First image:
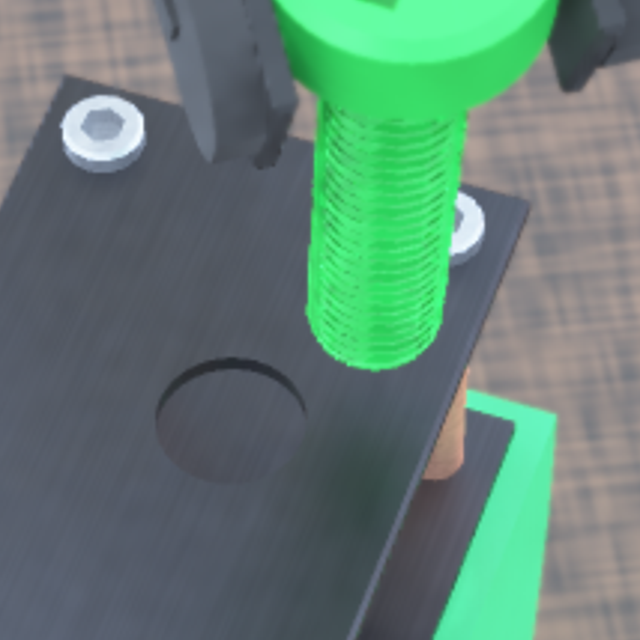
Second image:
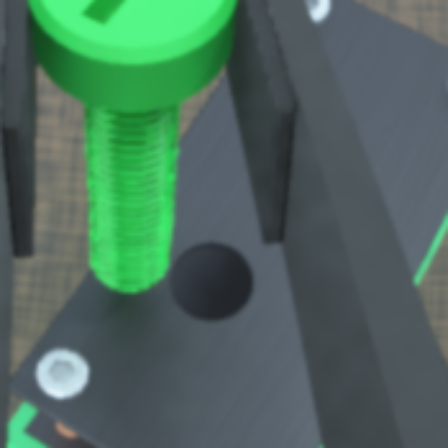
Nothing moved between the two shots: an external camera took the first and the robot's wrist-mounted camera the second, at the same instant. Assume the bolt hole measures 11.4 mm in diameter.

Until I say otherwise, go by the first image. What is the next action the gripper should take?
Tilt the grasped bolt's rear end 8° away from the viewer, pivoting on its leading end. Shift the grasped bolt 10.7 mm to the left and 2.5 mm toward the viewer. Then guide it straight in.
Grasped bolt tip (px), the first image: (374, 312)
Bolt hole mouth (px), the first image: (230, 420)
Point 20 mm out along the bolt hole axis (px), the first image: (223, 263)
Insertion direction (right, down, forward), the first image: [0.03, 0.51, 0.86]
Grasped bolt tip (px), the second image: (130, 259)
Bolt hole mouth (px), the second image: (211, 281)
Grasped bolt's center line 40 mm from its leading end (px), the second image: (132, 63)
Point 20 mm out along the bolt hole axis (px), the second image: (224, 228)
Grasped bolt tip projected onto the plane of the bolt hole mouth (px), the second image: (129, 283)
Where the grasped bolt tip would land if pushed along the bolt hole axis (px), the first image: (373, 389)

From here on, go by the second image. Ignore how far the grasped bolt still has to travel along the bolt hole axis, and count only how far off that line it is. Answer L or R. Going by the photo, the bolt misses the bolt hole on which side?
L

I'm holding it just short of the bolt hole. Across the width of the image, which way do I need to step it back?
To the right.

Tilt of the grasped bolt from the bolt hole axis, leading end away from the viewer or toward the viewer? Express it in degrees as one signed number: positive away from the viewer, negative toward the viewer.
-9

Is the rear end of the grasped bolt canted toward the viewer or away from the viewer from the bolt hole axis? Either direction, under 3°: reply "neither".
Away
